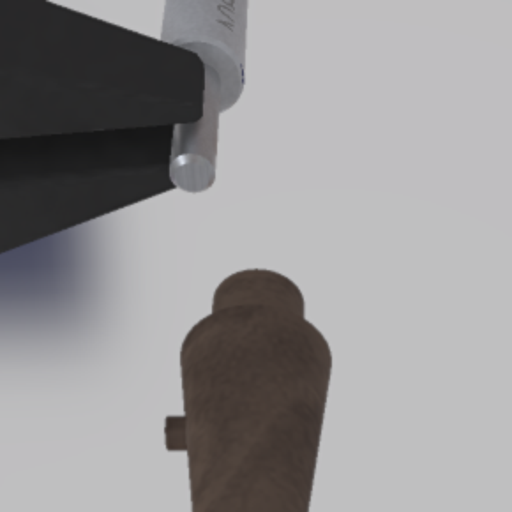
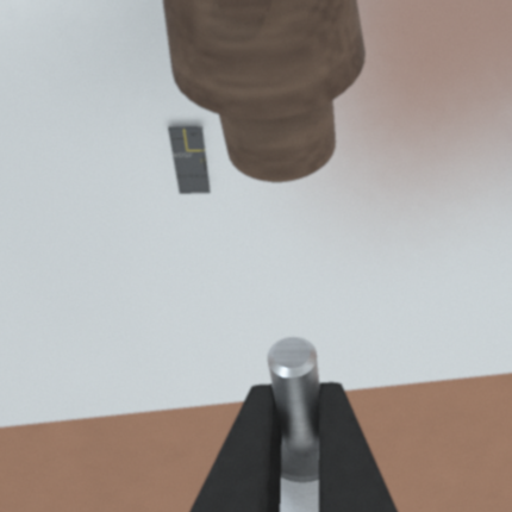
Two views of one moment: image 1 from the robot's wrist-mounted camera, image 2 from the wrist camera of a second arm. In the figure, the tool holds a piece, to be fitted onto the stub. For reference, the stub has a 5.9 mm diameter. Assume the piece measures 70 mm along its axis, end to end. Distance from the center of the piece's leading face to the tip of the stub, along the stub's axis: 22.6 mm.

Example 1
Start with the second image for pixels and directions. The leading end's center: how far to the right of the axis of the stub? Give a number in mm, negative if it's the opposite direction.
+1.8
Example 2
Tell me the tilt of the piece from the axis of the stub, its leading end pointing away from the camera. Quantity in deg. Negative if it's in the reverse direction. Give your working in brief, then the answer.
If it were straight, the piece would be seen about 51° from end-on
It's seen about 51° from end-on
Its rear end leans 51 - 51 = 0°
Final answer: 0
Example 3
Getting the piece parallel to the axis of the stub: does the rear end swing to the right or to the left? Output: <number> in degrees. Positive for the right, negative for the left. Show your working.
Leading end at (282, 147)
10 mm back along its center line: (268, 54)
If it were straight, that would be at (271, 53)
The difference has a component of 3.0 px to the left
At about 11.63 px/mm, that's 3.0 / 11.63 = 0.3 mm
Its rear end leans asin(0.3 / 10) = 2° that way, so its leading end points to the right
Final answer: +2
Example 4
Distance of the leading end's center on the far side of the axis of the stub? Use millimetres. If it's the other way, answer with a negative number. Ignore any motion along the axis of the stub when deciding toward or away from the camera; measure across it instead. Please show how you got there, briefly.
The second image: leading end at (282, 147), stub at (291, 353)
The first image: leading end at (258, 303), stub at (192, 177)
Let g be the gap along the axis, d the offset away from the second image's camera, and s the offset to the right in the second image
s ≈ 1.8 mm
In the second image it looks 20.1 mm out along the axis: 0.58 g + 0.82 d - 0.02 s = 20.1
In the first image it looks 12.8 mm out along the axis: 0.6 g - 0.23 d + 0.77 s = 12.8
Solving: g = 22.4 mm, d = 8.7 mm
Final answer: +8.7
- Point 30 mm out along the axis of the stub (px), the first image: (177, 345)
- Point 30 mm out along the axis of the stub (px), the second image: (261, 145)
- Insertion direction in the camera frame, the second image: [0.01, 0.56, 0.83]
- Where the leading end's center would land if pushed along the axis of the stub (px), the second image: (298, 294)
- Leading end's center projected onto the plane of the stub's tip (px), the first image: (261, 181)
